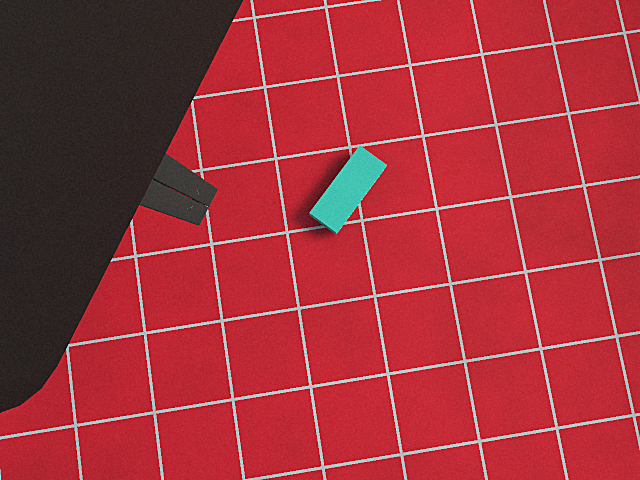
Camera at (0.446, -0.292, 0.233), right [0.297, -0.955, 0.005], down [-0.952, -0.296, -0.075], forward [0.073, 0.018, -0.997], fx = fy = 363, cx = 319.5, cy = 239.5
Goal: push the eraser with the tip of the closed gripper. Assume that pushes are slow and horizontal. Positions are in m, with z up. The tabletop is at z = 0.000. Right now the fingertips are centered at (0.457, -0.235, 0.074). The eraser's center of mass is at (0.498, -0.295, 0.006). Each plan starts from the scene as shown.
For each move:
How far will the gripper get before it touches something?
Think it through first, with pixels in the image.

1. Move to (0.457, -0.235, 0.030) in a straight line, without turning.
Path of the gripper's tip: (202, 204) to (227, 218)
Height above the table: 0.074 m to 0.030 m
Nothing is in the way.
Answer: All the way

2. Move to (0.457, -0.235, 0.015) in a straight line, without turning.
Path of the gripper's tip: (202, 204) to (233, 221)
Height above the table: 0.074 m to 0.015 m
Nothing is in the way.
Answer: All the way

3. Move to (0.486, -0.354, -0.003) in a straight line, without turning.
Path of the gripper's tip: (202, 204) to (427, 236)
Height above the table: 0.074 m to -0.003 m
After 0.134 m, a finger hits the table at (414, 220).
Answer: About 0.134 m
